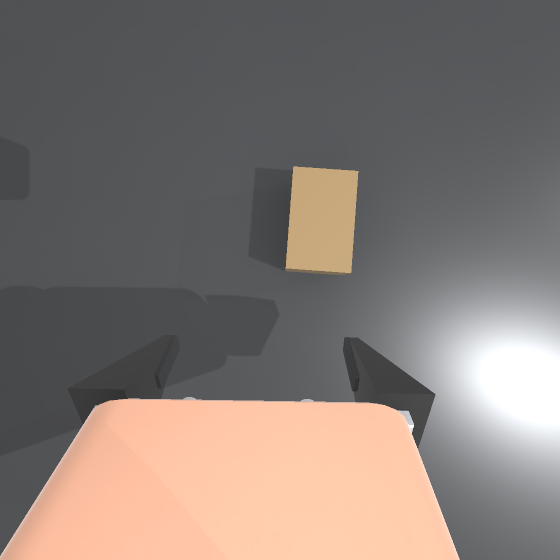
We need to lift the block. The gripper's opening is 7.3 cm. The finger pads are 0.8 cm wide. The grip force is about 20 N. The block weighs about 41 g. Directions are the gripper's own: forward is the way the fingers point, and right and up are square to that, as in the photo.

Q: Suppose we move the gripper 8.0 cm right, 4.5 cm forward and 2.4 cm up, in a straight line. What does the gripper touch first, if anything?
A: The block

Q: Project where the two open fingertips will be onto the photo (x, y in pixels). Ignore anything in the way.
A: (348, 252) and (487, 254)

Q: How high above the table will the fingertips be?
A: 1.7 cm

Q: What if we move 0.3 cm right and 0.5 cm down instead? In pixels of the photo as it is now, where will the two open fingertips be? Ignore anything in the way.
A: (187, 349) and (349, 351)

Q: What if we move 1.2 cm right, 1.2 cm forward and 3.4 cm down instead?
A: (217, 377) and (356, 379)
